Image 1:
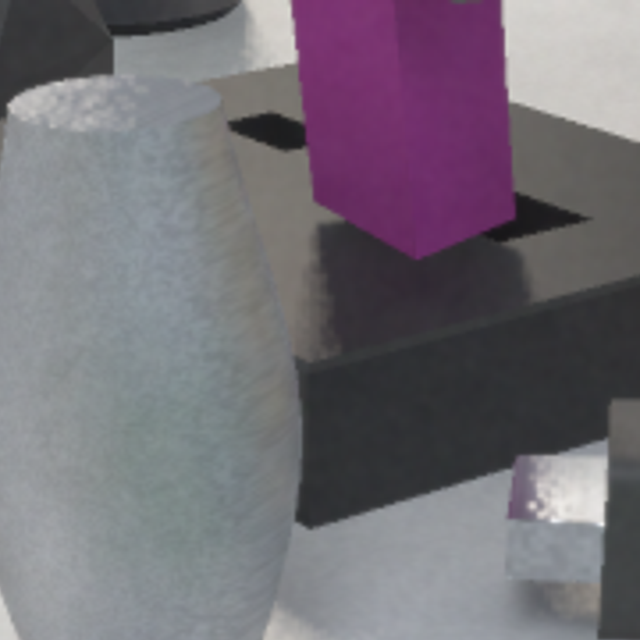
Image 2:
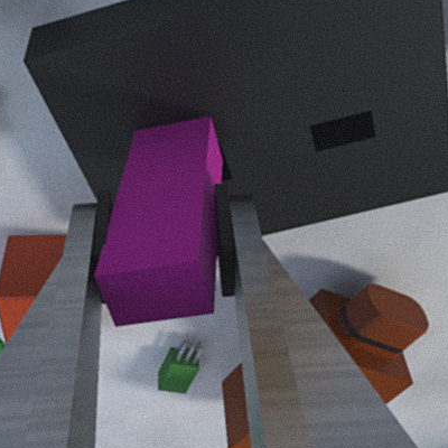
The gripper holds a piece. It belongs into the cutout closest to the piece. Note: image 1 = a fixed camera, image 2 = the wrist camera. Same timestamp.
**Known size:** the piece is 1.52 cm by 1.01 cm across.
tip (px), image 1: (412, 209)
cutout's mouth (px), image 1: (489, 209)
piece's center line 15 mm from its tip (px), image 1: (397, 36)
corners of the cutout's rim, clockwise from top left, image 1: (387, 199), (479, 178), (593, 219), (499, 242)
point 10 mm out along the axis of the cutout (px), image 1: (492, 91)
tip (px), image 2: (179, 145)
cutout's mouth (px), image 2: (190, 170)
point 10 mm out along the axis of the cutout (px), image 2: (193, 203)
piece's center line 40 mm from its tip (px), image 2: (156, 282)
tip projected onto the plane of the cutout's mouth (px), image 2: (178, 140)
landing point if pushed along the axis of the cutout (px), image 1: (412, 227)
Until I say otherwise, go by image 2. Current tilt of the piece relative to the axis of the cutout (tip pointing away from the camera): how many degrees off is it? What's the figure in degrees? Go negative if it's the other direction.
+8.6
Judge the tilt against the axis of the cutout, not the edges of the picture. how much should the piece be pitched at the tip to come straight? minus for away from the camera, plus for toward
+8.6°
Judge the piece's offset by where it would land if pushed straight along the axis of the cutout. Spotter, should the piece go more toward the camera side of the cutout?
No
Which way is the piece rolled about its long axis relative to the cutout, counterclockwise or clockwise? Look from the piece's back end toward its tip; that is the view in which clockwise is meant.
clockwise
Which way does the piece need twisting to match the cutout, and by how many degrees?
Counterclockwise, 2.2°
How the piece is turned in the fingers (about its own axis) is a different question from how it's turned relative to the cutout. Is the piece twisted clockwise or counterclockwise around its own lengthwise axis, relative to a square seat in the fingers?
counterclockwise
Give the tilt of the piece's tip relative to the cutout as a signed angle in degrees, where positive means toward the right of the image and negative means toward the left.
+6.2°
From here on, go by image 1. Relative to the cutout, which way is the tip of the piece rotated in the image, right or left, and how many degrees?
Right, 5.1 degrees
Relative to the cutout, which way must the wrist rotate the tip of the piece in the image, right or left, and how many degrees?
Left, 5.1 degrees
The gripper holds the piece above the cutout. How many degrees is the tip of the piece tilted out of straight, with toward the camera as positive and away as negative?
-9.3°
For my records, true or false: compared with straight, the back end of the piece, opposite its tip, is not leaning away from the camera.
True
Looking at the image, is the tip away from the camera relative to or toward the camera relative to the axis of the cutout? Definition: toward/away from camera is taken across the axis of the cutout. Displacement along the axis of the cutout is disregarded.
toward
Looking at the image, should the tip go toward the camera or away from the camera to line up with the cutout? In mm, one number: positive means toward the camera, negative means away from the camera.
-5.2
